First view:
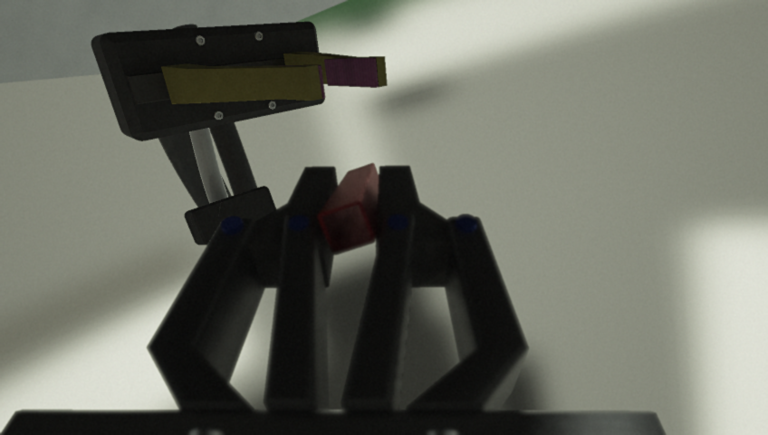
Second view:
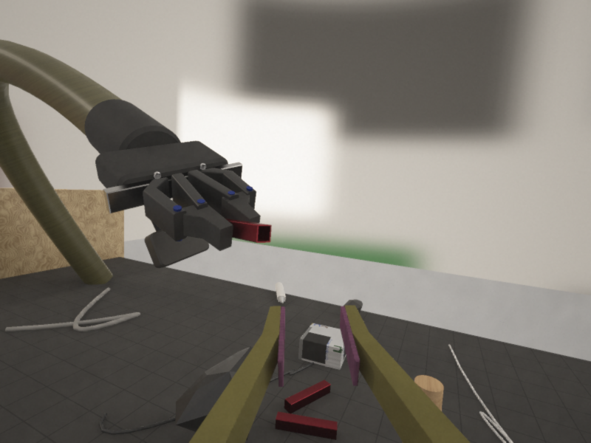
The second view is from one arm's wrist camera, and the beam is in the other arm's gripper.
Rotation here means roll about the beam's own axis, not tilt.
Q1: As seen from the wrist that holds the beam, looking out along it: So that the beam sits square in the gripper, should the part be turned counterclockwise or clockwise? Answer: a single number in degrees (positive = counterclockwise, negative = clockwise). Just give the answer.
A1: -18

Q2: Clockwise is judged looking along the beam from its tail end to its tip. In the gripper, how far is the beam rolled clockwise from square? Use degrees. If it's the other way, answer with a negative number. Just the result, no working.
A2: -18
